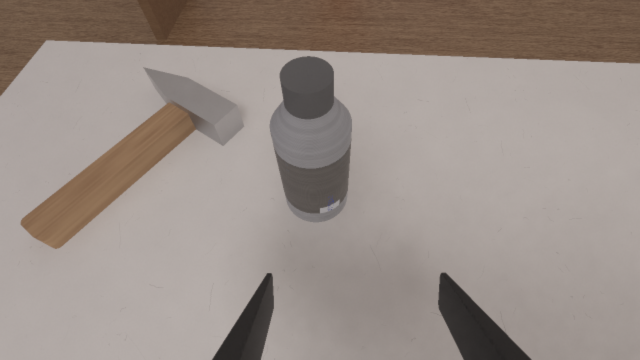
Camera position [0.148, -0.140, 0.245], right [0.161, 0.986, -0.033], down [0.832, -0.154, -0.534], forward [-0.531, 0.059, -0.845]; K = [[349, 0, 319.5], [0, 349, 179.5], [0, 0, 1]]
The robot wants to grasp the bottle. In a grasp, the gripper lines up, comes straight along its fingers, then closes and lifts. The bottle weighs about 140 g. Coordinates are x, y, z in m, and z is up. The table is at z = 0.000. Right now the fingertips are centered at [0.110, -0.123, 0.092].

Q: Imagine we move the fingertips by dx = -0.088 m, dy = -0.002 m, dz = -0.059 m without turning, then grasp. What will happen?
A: It's held firmly, and lifts cleanly.

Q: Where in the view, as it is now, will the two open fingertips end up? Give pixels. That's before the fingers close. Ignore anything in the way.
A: [272, 188] and [372, 187]

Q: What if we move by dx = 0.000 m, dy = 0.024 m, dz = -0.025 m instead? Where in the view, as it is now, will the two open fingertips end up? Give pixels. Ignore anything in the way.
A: [329, 294] and [473, 294]

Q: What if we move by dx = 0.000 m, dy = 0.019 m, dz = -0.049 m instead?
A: [320, 307] and [449, 307]
